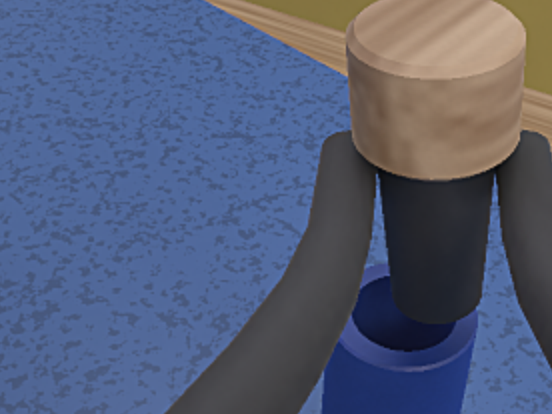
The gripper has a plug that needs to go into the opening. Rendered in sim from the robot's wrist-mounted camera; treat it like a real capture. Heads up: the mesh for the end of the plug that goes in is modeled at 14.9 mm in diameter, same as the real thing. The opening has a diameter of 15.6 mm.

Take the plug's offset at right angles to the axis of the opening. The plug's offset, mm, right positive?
4 mm
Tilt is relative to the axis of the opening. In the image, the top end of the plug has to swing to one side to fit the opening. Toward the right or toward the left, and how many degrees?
Toward the right, 7°
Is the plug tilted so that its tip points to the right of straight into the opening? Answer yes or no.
yes
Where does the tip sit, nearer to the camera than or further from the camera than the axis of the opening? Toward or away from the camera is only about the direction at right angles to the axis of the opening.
nearer
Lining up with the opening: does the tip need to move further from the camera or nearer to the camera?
further
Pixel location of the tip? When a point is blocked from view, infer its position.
(437, 290)
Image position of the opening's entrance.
(404, 311)
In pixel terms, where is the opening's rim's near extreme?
(397, 350)
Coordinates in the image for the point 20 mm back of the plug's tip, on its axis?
(436, 177)
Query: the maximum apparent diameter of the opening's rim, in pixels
106 px
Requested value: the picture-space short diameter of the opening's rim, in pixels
76 px
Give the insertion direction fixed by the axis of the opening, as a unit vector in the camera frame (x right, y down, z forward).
[-0.14, 0.83, 0.54]
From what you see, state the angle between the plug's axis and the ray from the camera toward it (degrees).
46 degrees
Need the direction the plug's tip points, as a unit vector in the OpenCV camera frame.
[-0.02, 0.83, 0.56]
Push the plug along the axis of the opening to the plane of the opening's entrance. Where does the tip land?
(431, 324)
